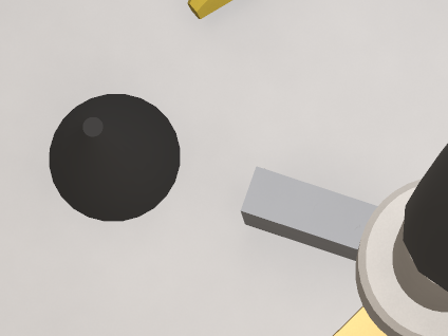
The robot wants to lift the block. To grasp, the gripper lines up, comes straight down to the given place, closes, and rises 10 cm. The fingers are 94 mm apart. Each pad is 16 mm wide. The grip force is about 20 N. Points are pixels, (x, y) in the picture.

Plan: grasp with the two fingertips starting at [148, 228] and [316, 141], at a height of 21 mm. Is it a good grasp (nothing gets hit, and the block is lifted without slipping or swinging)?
No.
